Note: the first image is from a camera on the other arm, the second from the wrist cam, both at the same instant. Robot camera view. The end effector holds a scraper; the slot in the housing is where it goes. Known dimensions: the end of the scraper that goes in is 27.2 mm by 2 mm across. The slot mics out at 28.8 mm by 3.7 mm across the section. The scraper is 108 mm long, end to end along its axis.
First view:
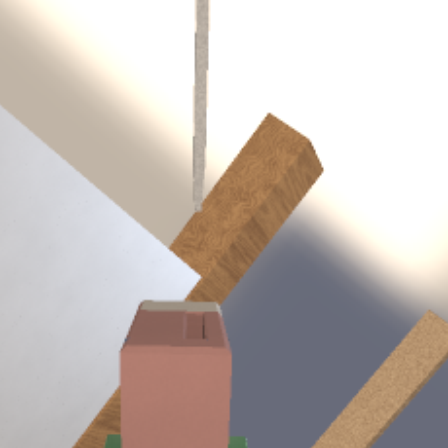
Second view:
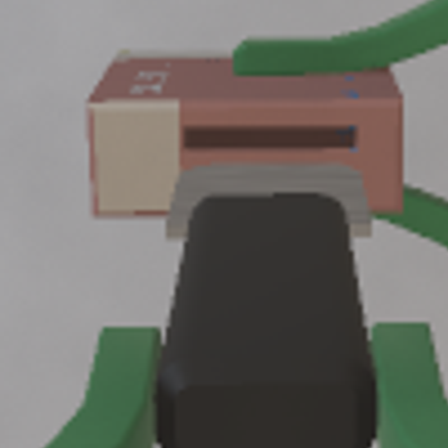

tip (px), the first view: (197, 209)
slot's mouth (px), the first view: (195, 324)
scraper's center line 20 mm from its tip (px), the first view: (200, 91)
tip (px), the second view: (270, 167)
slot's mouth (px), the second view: (270, 139)
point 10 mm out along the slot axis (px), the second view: (270, 151)
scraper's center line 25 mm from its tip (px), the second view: (269, 205)
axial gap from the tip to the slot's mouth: 22 mm
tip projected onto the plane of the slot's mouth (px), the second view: (270, 139)
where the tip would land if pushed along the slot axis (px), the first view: (195, 324)
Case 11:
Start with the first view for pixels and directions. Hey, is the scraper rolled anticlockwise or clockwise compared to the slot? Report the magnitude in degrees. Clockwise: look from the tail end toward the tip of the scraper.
0 degrees
